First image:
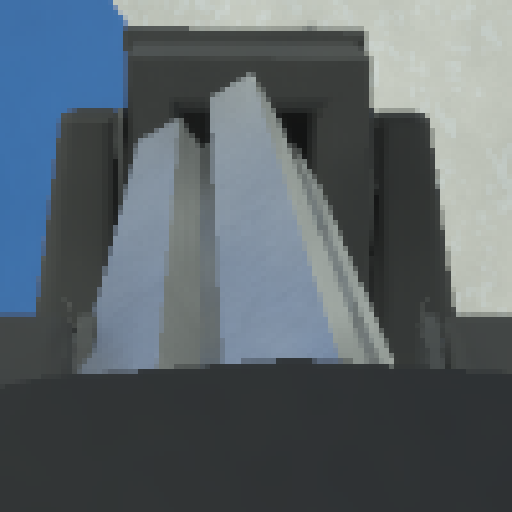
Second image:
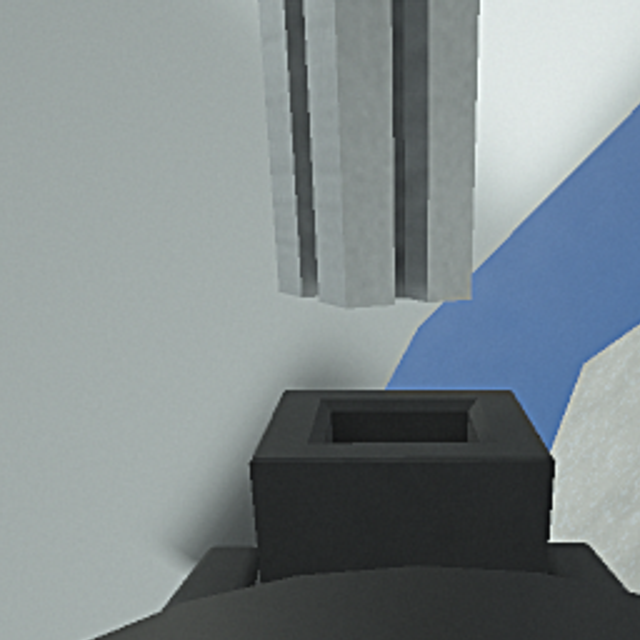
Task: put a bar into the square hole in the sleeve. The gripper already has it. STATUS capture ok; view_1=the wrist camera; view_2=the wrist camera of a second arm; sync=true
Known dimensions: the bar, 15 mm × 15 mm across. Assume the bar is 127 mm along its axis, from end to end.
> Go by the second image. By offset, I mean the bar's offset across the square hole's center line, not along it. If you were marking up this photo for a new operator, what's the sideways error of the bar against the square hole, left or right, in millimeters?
Left, 2.8 mm
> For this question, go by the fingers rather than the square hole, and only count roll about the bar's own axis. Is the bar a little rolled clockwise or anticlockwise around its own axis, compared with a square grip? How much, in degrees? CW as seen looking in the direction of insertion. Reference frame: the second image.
31° anticlockwise
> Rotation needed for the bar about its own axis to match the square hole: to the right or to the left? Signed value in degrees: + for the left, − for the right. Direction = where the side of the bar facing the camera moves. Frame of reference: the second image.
+31
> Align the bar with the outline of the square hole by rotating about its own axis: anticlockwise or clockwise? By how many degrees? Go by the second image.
31° clockwise
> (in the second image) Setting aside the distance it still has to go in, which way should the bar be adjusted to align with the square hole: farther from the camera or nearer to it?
Nearer
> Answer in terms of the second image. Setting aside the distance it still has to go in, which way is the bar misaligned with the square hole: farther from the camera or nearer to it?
Farther
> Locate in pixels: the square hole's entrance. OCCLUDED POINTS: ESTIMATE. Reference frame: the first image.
(251, 179)
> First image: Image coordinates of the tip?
(229, 164)
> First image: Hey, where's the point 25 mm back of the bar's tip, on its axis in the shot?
(233, 201)
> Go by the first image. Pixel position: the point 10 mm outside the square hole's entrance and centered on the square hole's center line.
(253, 192)
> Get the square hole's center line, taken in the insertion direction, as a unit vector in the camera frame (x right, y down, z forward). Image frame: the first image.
[-0.09, -0.29, 0.95]
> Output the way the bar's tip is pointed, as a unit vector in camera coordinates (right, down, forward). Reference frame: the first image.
[-0.09, -0.29, 0.95]
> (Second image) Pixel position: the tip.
(373, 295)
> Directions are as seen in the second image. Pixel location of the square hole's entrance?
(401, 418)
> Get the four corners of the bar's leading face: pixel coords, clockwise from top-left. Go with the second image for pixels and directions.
(279, 291), (395, 285), (471, 299), (345, 308)
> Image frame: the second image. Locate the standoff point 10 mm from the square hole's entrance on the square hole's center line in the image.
(400, 324)
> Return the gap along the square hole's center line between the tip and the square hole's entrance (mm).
12.4
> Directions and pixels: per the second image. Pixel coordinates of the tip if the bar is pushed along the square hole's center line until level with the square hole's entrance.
(376, 410)
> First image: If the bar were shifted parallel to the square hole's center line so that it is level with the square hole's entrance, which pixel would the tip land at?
(227, 148)
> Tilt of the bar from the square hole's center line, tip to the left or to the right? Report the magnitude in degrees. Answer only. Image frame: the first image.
0°
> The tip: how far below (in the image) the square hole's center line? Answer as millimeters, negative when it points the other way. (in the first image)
-3.7
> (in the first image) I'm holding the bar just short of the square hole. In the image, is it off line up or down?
up
